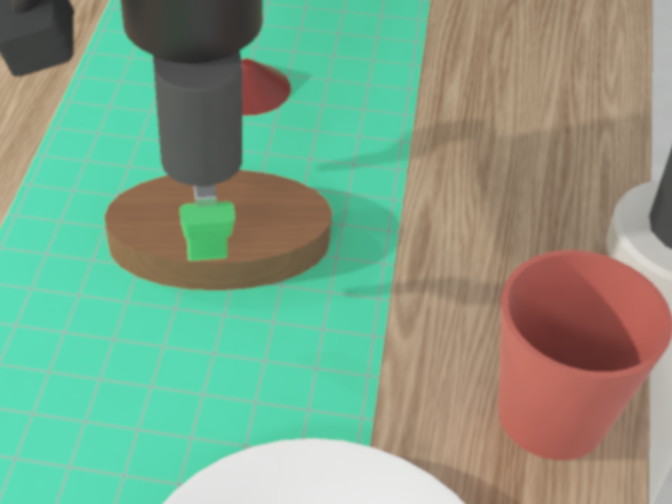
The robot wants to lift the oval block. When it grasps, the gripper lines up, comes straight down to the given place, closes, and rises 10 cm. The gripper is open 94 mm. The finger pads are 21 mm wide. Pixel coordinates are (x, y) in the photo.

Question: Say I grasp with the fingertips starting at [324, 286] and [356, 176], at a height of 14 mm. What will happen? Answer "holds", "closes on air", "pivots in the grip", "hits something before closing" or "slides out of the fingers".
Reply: slides out of the fingers
